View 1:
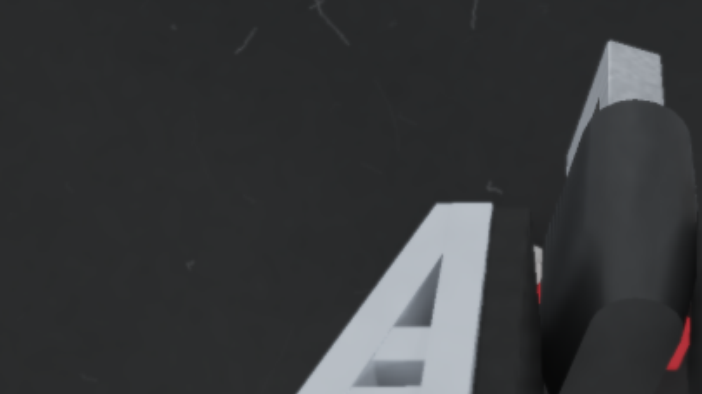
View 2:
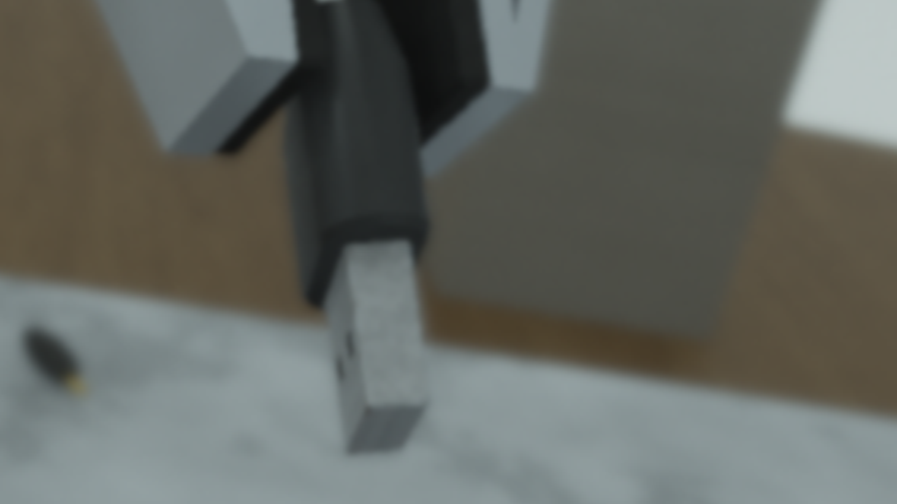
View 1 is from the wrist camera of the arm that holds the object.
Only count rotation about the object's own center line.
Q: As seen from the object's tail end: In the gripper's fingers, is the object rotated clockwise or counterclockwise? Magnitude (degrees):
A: Clockwise, 18.5°

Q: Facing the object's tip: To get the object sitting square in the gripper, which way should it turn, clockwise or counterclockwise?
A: Clockwise
